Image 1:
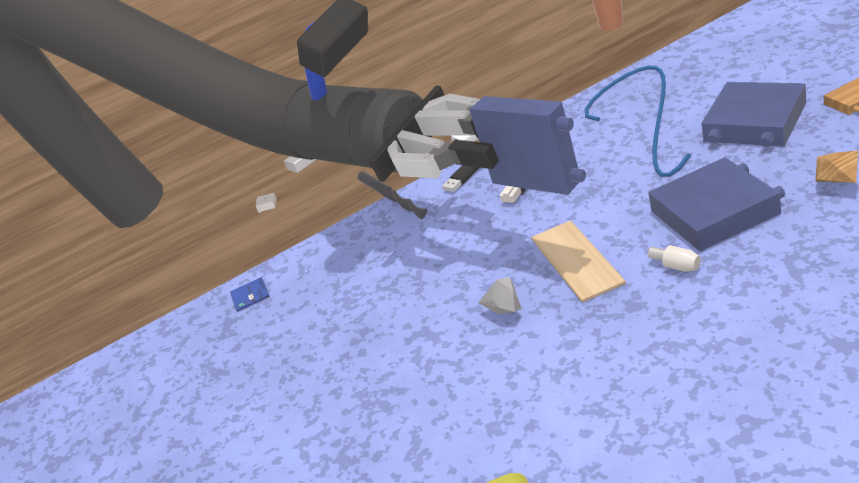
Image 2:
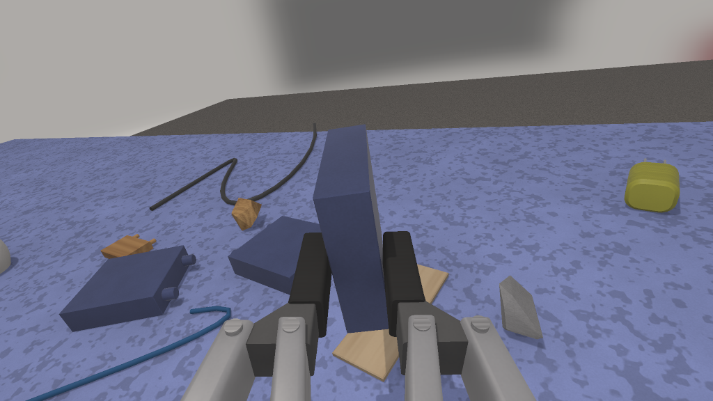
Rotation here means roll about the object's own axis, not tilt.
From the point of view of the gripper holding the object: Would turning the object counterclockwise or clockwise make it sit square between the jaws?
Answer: clockwise
